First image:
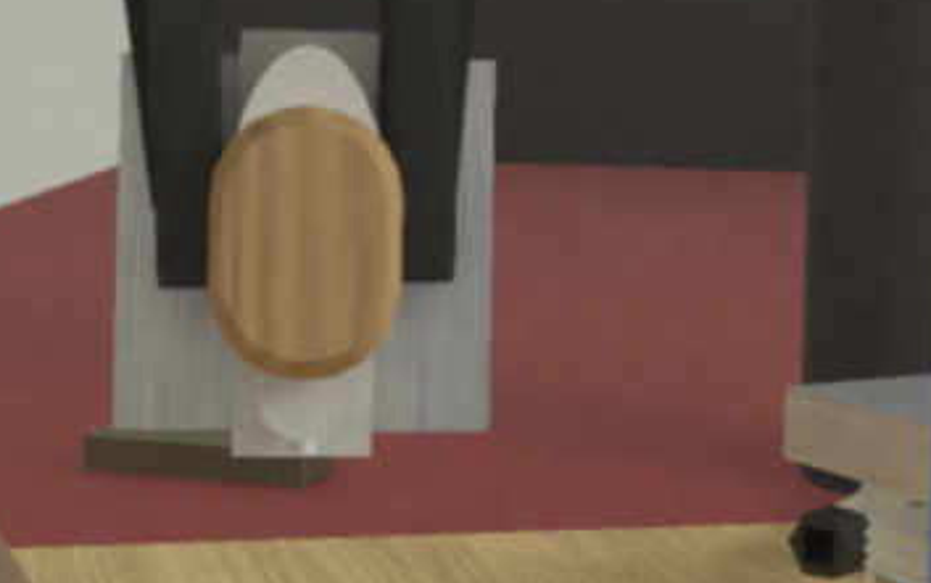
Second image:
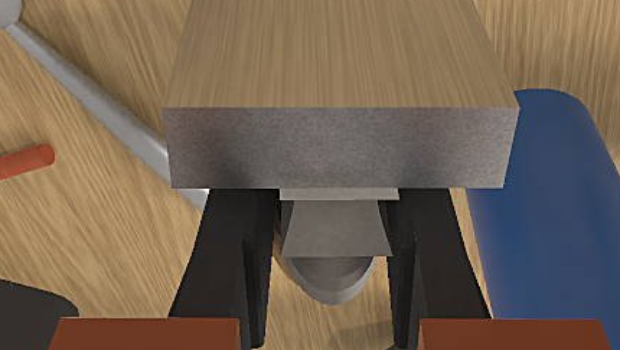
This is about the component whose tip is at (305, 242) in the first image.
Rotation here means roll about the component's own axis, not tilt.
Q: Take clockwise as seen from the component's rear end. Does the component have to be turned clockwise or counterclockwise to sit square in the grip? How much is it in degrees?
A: clockwise, 2.1°

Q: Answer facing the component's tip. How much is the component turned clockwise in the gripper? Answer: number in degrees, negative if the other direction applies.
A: +2.1

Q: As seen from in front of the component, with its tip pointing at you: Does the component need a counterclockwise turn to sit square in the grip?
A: yes
